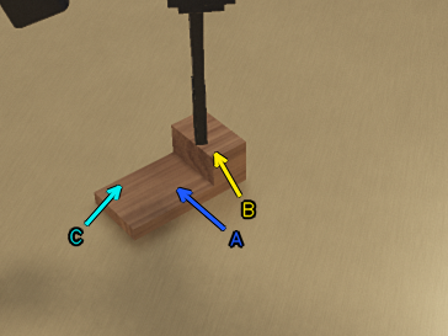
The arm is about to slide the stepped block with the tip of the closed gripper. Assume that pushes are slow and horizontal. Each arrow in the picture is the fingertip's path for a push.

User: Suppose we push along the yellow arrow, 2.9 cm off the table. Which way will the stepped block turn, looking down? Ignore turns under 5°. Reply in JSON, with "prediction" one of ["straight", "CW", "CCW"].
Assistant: {"prediction": "CCW"}

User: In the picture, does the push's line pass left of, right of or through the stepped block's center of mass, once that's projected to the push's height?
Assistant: Right of it

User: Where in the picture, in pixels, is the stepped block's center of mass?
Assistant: (187, 169)
